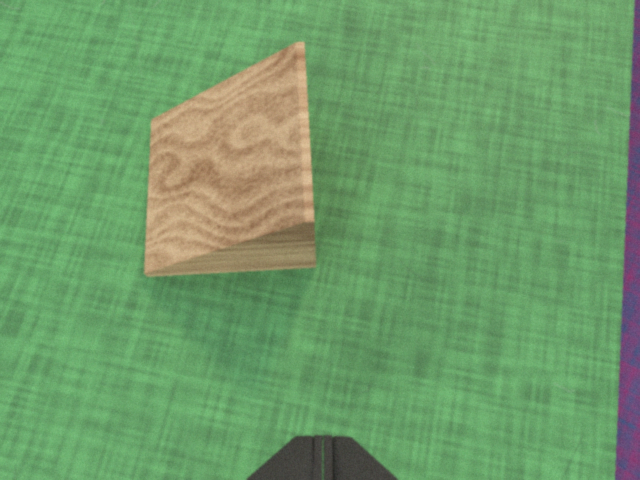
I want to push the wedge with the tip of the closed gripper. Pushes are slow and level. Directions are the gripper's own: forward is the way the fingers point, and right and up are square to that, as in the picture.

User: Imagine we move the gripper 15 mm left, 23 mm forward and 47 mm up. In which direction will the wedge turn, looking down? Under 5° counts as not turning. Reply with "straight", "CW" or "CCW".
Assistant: straight
